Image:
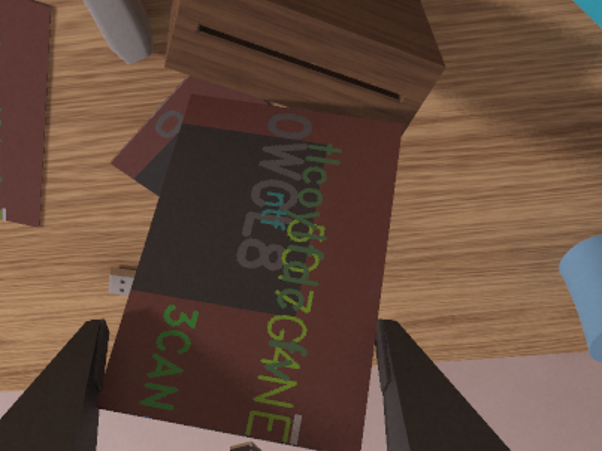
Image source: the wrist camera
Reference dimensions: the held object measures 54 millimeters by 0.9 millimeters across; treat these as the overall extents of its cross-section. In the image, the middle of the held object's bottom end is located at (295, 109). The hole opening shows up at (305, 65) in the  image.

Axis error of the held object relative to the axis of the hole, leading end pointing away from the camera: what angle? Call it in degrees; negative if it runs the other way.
-10

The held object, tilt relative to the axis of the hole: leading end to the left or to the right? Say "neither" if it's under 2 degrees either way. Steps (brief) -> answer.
Leading end at (295, 109)
50 mm back along its center line: (258, 278)
If it were straight, that would be at (310, 250)
The difference has a component of 57.8 px to the left
At about 4.7 px/mm, that's 57.8 / 4.7 = 12.3 mm
Its back end leans asin(12.3 / 50) = 14° that way, so its leading end points to the right
Final answer: Right

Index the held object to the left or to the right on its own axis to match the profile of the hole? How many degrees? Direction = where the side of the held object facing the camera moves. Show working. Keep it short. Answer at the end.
Across its leading end, its midline runs from (196, 95) to (397, 123)
Matched to the hole, that would run from (199, 69) to (384, 146)
So it's rolled about 19° to the left
Final answer: 19 degrees right

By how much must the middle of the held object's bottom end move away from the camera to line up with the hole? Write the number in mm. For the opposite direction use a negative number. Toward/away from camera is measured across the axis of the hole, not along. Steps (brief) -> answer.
Leading end at (295, 109), hole at (305, 65)
Gap along the axis ≈ 5.7 mm
Pushed straight in, it lands at (293, 96)
Its miss has a component of 28.1 px further from the camera
Scale that way ≈ 3.74 px/mm
Offset = 28.1 / 3.74 = 7.5 mm
Final answer: -7.5
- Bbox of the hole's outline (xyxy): [202, 27, 399, 100]
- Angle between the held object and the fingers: 13 degrees
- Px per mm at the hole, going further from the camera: 3.9
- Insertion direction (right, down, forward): [-0.01, -0.82, 0.57]
